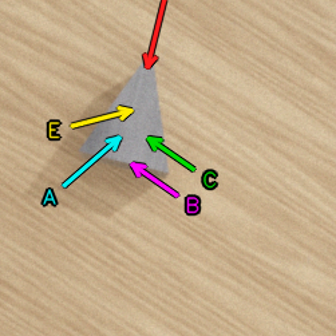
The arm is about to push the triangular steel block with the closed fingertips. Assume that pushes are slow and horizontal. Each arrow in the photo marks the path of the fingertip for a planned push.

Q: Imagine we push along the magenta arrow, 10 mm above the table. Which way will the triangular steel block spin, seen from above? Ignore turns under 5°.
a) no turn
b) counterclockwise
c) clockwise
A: a
